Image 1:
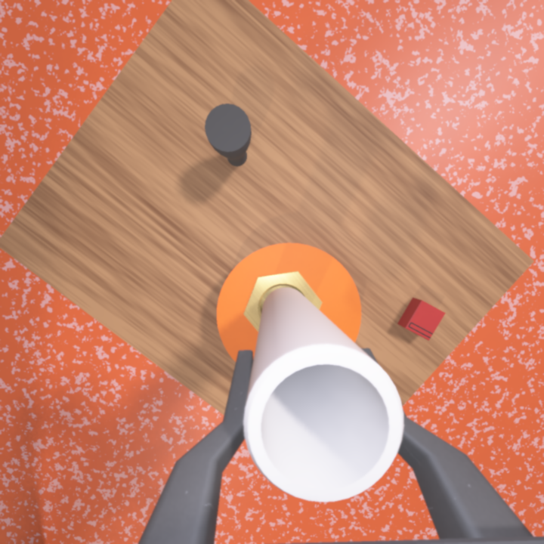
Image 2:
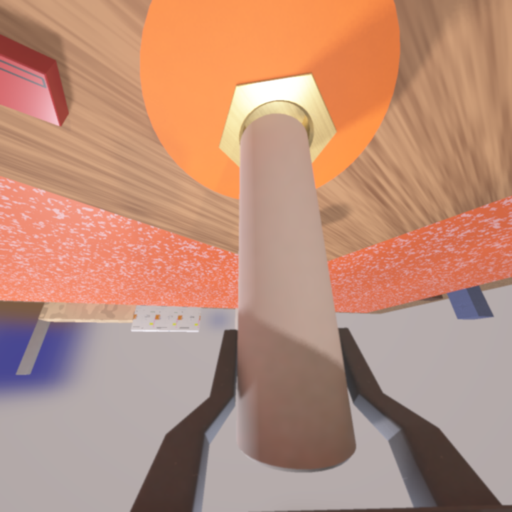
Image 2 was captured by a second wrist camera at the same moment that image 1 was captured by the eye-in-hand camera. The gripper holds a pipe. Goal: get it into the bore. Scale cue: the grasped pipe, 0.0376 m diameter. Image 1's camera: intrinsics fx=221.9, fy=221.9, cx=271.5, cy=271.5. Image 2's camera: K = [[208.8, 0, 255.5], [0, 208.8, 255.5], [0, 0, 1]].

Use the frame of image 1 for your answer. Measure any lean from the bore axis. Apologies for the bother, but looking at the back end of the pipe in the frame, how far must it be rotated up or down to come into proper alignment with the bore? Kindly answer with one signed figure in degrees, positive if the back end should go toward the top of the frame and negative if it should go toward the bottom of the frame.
-3.1°
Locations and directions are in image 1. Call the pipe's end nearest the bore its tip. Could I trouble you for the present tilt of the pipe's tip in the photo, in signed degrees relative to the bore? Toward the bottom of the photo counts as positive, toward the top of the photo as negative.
+3.1°
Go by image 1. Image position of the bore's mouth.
(282, 308)
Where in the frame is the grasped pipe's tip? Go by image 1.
(285, 310)
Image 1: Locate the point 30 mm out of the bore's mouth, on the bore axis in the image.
(285, 319)
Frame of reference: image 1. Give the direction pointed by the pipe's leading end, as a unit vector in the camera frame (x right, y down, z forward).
[-0.01, -0.03, 1.00]
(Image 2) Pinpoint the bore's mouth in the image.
(276, 140)
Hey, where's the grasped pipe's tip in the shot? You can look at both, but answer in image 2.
(273, 147)
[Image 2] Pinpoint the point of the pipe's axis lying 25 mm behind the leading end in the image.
(276, 182)
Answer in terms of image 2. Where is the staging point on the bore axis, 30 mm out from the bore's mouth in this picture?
(279, 179)
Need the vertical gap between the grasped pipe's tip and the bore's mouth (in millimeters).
6 mm
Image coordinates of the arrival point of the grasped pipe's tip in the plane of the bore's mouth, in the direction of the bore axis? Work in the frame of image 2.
(273, 140)
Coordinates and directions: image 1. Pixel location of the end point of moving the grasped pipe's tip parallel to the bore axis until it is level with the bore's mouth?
(284, 308)
